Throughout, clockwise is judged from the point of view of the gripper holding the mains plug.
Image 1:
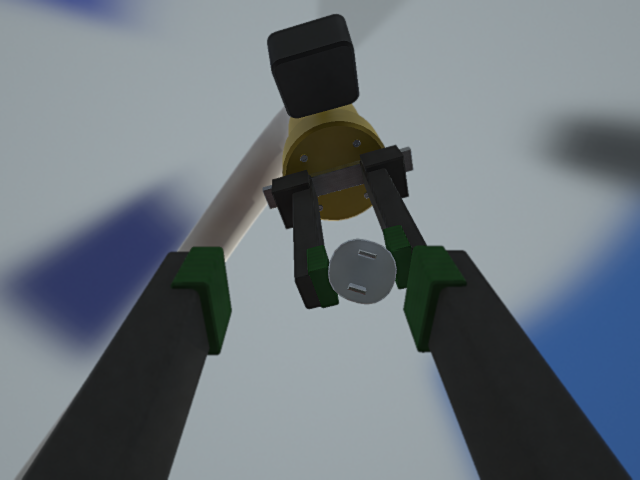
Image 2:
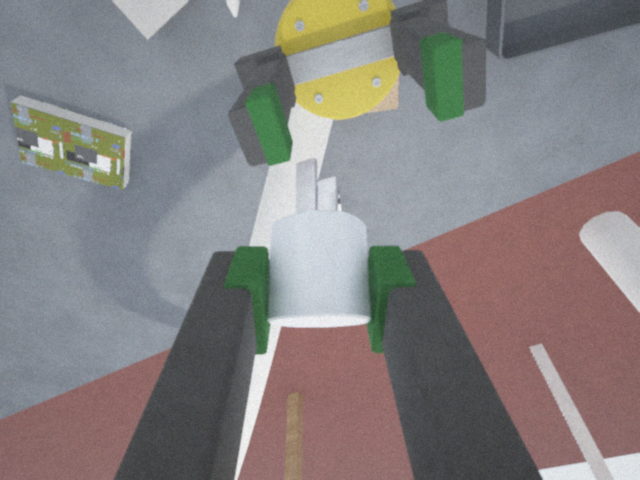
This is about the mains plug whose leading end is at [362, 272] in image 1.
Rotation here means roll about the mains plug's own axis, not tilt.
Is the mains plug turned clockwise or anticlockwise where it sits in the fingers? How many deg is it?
anticlockwise, 31 degrees
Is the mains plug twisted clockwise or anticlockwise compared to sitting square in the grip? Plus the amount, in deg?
anticlockwise, 31 degrees
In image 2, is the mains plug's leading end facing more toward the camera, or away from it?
away
